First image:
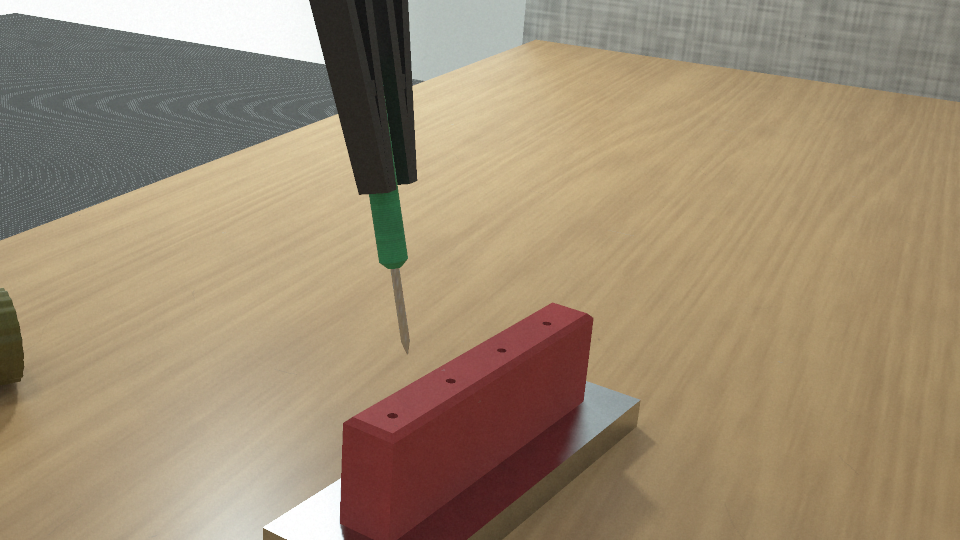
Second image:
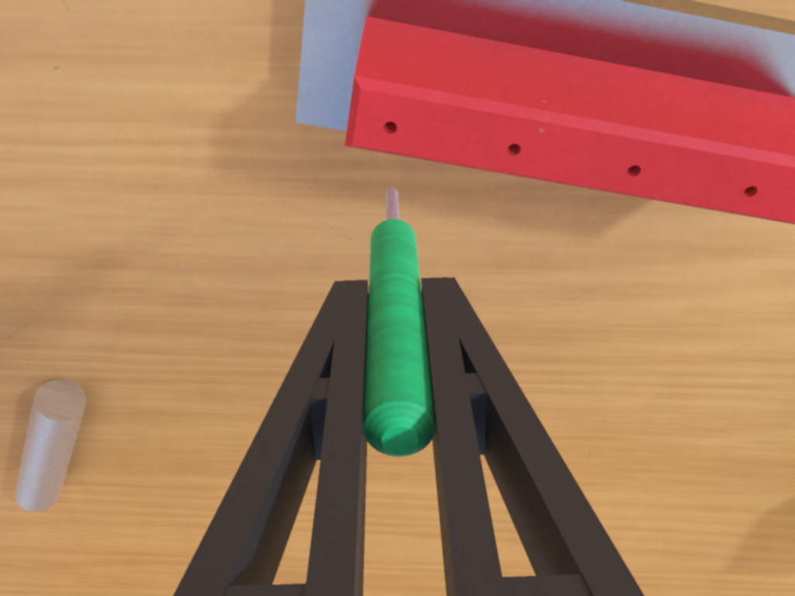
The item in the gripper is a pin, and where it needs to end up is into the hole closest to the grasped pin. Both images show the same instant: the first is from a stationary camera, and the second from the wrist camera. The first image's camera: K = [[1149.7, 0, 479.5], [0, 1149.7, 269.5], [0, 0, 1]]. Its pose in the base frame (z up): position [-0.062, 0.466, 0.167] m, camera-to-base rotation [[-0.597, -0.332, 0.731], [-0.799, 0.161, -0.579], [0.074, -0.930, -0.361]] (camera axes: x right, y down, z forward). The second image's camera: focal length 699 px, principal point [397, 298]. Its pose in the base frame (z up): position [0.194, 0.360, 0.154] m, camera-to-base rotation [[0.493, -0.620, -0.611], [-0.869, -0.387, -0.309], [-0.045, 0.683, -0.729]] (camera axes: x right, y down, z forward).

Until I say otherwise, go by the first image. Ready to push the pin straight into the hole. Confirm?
Not yet. Swing the pin's tail end 11° right and 10° towards the camera, pivoting on its tip. Move the pin 3 mm left. Then guide it straight in.
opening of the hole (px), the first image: [392, 415]
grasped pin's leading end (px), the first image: [407, 354]
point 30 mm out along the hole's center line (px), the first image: [398, 296]
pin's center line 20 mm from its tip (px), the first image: [394, 268]
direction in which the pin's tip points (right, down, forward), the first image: [0.13, 0.97, 0.21]
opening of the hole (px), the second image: [390, 127]
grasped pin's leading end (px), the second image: [391, 187]
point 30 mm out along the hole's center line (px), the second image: [380, 225]
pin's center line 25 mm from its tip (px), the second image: [393, 249]
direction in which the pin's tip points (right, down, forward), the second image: [-0.02, -0.48, 0.88]
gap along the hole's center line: 16 mm
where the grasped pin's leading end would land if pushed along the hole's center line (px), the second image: [396, 139]
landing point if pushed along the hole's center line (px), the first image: [403, 416]
